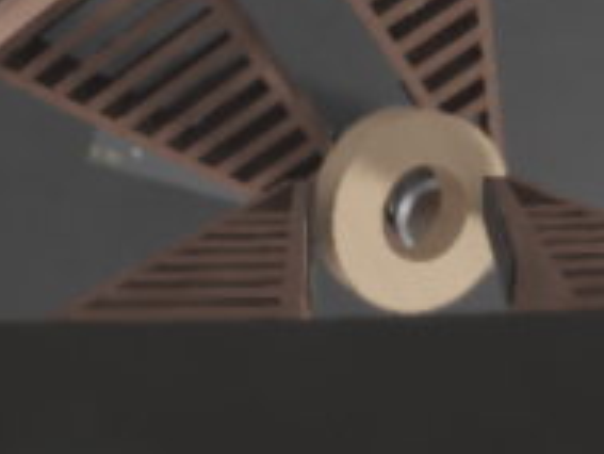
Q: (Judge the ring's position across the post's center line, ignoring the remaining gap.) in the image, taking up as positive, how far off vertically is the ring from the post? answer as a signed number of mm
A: +4.4 mm
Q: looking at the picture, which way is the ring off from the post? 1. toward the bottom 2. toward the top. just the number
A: 2
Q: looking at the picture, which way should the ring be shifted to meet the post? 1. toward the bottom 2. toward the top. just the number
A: 1
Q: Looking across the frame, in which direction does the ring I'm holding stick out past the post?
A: To the left.
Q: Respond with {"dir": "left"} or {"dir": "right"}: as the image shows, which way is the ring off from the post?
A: {"dir": "left"}
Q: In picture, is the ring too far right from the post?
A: No
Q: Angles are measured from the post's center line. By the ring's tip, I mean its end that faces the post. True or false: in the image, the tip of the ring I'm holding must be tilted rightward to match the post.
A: True
